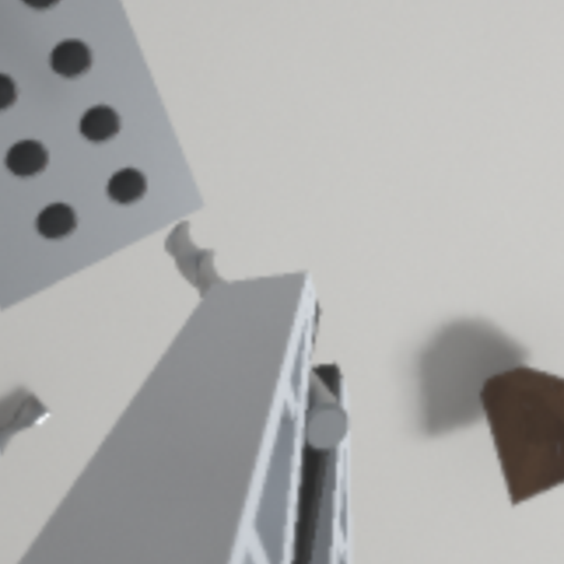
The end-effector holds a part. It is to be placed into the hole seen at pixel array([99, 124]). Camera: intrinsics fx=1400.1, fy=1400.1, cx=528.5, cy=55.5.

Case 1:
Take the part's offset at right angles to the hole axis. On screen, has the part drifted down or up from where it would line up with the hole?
Down

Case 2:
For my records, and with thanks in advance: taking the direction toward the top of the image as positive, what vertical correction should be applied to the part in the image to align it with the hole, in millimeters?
+5.5 mm
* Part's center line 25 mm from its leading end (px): (225, 298)
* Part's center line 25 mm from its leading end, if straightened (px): (244, 315)
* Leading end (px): (177, 235)

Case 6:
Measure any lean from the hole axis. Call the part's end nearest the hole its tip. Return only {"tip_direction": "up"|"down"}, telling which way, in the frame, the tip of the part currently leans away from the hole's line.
{"tip_direction": "down"}

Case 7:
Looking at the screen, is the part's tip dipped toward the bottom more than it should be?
Yes
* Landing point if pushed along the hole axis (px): (109, 155)
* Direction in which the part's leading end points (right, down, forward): [-0.45, -0.20, 0.87]
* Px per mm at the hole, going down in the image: 6.0
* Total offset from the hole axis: 5.6 mm
